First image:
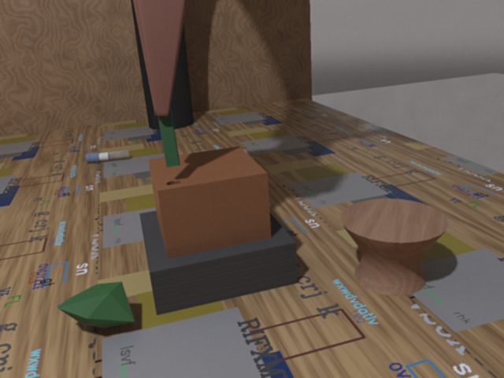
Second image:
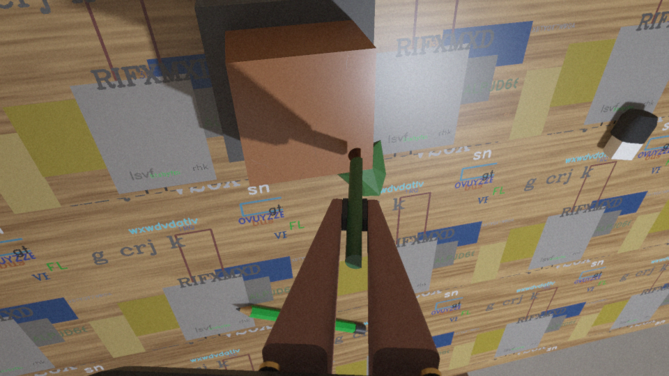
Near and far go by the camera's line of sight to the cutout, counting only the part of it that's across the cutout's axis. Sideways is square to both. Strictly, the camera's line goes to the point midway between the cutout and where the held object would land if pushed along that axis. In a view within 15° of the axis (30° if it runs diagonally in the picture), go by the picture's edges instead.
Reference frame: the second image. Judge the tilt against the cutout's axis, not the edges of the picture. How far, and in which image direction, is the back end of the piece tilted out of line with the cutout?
15° to the left
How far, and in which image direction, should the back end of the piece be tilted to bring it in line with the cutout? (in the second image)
15° to the right
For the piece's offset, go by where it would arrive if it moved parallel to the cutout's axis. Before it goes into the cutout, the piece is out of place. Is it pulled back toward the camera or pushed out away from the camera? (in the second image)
Pulled back
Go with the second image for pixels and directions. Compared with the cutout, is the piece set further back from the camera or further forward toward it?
Further forward
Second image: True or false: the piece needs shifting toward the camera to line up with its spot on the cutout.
False
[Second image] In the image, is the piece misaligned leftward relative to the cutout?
Yes
